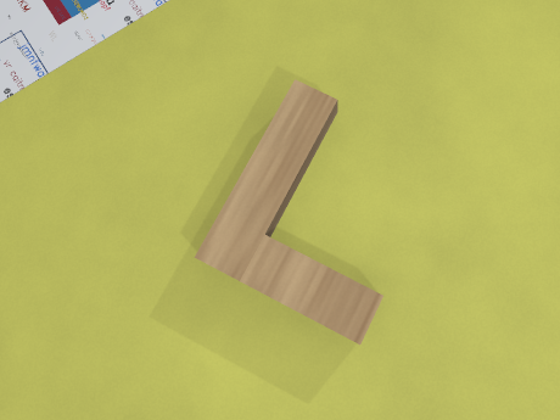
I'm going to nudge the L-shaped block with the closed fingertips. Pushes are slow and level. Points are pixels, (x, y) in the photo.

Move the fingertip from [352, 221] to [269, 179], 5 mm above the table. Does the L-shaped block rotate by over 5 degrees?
Yes.
